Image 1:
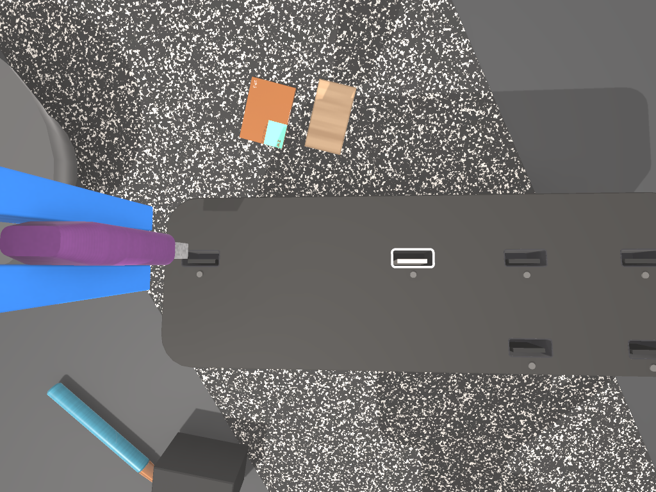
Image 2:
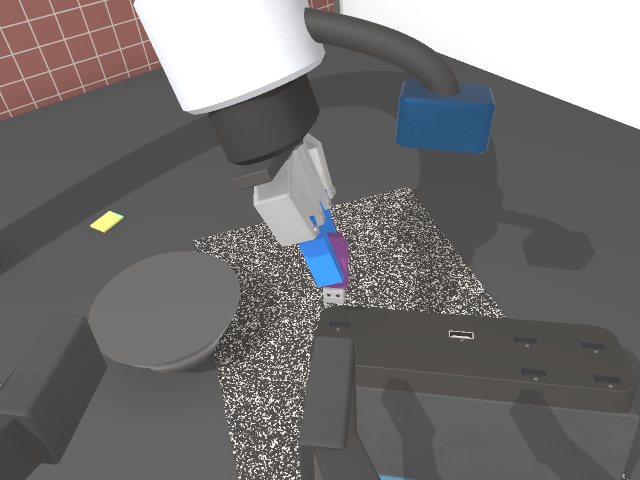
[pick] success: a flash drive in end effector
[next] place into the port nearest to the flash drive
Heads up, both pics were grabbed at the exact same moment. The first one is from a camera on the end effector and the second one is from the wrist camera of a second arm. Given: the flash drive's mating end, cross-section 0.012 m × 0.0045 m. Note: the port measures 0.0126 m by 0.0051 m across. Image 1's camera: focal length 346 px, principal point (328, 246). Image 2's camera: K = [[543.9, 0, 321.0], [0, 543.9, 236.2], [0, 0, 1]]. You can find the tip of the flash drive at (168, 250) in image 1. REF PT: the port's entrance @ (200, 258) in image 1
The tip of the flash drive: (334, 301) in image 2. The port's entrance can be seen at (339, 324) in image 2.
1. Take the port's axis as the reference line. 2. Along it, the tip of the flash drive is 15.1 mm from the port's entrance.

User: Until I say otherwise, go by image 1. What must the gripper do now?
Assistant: Swing the flash drive's back end 3° toward the top of the picture, pivoting on its leading end. Move the flash drive 0.7 mm toward the bottom of the picture and 3.2 mm toward the viewer. Then push it straight in.
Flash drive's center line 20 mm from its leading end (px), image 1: (124, 247)
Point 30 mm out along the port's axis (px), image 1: (149, 250)
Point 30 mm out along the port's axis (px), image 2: (338, 280)
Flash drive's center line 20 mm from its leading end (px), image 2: (333, 272)
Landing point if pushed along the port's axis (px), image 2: (334, 322)
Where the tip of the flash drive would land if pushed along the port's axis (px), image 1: (192, 254)
